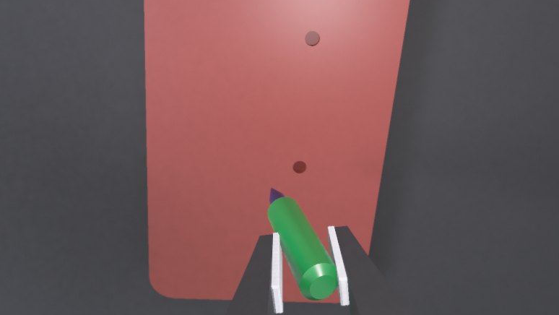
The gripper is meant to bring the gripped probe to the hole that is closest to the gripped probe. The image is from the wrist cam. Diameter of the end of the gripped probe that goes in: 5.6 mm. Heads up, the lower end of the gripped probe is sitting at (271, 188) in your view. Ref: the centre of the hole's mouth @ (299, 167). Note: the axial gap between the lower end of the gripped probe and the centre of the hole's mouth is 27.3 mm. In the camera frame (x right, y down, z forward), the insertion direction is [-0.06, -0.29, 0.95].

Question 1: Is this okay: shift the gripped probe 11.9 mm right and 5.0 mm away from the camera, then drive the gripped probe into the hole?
Not yet. Tilt the gripped probe's rear end 13° left, pivoting on its tip. Then make that move, and push it straight in.
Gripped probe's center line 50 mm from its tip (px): (315, 272)
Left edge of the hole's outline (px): (292, 167)
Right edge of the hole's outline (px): (306, 166)
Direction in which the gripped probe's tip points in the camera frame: [-0.29, -0.25, 0.92]
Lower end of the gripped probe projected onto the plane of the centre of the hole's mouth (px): (272, 158)
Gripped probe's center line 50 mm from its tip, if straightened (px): (270, 282)
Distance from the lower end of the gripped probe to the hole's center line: 12.9 mm
